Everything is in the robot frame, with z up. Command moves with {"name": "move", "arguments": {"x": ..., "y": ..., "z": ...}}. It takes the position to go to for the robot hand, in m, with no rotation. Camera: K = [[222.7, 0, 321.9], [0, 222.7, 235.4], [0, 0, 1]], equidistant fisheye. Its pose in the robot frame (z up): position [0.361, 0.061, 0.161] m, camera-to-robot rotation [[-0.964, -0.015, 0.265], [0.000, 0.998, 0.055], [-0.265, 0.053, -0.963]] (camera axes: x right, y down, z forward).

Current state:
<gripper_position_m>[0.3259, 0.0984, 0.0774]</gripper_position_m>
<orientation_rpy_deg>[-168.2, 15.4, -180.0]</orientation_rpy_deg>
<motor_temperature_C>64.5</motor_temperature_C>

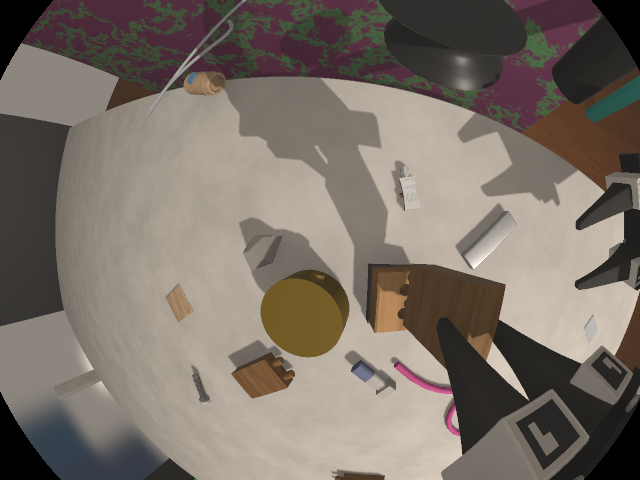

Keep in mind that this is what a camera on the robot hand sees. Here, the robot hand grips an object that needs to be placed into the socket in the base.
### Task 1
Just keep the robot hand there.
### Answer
{"name": "move", "arguments": {"x": 0.3259, "y": 0.0984, "z": 0.0774}}
